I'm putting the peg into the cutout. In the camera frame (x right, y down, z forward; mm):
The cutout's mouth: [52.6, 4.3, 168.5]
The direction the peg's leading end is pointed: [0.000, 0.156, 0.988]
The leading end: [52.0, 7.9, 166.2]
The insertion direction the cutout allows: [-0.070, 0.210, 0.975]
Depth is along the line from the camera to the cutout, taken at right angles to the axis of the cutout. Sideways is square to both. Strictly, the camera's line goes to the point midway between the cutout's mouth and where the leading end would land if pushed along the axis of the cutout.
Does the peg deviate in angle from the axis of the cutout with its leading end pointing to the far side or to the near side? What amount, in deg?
5° to the far side
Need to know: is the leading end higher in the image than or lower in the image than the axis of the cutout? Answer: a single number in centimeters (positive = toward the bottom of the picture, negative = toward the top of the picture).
0.33
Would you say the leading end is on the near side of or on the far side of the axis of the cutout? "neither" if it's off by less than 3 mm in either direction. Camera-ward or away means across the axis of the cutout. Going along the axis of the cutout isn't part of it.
neither
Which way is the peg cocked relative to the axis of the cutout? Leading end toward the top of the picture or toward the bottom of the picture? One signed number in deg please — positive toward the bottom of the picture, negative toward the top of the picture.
-1
